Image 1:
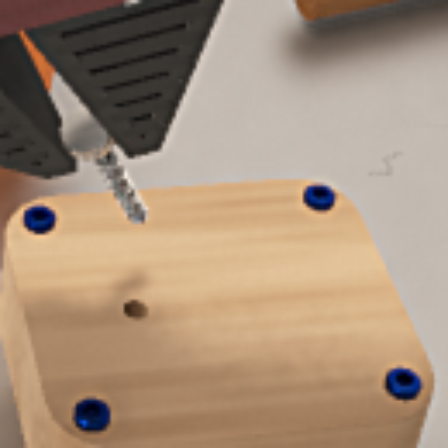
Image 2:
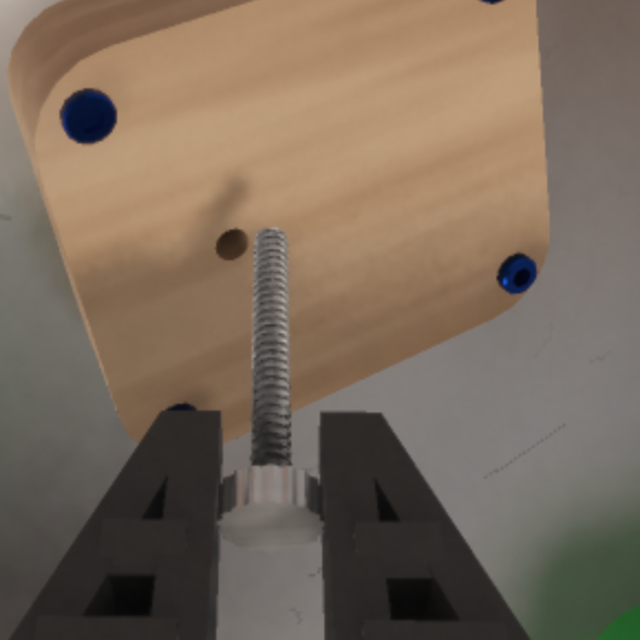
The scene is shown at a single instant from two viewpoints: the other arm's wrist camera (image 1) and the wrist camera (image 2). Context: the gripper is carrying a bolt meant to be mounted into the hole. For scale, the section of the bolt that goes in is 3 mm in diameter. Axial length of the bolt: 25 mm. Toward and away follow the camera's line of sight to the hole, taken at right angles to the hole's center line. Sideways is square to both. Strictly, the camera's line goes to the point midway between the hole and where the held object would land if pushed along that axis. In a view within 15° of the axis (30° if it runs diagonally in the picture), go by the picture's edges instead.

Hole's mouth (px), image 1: (135, 309)
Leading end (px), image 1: (138, 215)
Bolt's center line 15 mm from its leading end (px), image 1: (108, 164)
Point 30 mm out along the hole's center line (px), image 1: (159, 146)
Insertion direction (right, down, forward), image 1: [-0.08, 0.80, 0.60]
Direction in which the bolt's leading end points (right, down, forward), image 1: [0.30, 0.53, 0.79]
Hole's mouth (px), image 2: (232, 244)
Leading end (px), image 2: (271, 236)
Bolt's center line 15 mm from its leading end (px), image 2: (270, 391)
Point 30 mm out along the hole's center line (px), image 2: (379, 446)
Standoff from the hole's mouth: 11.2 mm
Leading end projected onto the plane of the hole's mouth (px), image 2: (226, 182)
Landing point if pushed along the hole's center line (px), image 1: (130, 273)
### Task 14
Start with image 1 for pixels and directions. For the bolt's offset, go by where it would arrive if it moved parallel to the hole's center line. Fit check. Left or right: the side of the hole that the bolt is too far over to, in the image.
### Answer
Left
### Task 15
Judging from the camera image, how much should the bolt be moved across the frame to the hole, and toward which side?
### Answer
1.5 mm toward the right
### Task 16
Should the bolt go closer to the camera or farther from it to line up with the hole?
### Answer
Closer
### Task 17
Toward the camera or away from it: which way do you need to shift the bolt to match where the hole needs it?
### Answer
Toward
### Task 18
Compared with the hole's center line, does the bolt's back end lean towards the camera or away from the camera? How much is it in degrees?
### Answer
22° towards
